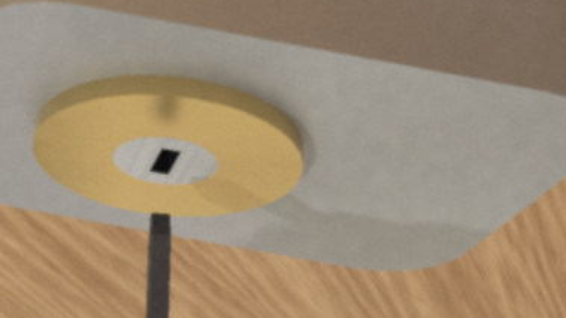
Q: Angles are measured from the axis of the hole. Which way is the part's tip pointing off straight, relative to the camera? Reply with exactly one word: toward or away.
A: toward

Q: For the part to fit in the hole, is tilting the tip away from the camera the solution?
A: Yes

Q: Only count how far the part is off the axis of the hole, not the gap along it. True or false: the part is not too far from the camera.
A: False

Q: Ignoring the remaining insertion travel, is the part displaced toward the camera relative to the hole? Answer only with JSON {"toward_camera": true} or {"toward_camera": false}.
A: {"toward_camera": false}

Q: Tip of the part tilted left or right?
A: Left

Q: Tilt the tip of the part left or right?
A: Right

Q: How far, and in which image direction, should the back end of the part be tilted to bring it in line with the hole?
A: 2° to the left
